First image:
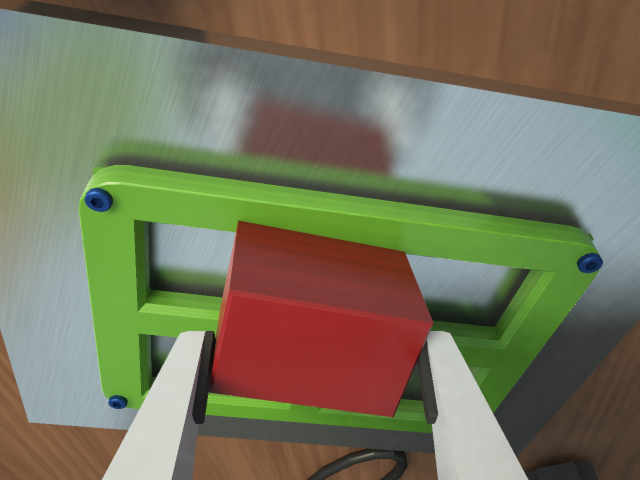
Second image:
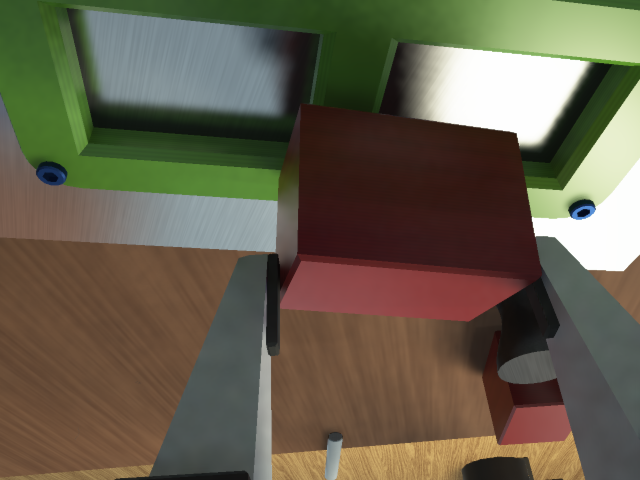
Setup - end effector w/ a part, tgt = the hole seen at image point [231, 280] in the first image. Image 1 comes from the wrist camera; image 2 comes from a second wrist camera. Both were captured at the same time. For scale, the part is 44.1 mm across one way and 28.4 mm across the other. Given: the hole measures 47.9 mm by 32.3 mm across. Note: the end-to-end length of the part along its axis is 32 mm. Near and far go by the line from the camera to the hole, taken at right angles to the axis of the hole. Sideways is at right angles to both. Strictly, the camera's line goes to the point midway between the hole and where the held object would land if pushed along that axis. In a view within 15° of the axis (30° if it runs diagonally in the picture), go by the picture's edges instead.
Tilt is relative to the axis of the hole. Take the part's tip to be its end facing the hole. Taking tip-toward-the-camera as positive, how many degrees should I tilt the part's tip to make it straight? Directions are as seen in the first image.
14 degrees
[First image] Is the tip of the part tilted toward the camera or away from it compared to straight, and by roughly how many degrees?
Away from the camera, 14°
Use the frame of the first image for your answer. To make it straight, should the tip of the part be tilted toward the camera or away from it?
The tip should be tilted 14° toward the camera.
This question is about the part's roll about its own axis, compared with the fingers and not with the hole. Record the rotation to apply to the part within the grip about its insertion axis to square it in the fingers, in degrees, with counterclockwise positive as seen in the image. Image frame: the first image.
+14°
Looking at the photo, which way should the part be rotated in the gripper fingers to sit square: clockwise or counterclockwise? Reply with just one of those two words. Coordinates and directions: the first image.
counterclockwise
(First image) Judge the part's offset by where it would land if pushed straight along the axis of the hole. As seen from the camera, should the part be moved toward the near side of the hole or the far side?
far
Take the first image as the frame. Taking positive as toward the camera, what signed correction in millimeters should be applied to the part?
-5.6 mm
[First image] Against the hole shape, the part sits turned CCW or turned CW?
CW
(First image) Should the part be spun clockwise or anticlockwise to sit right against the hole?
anticlockwise
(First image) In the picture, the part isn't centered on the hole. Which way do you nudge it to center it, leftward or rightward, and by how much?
Leftward, 21.4 mm
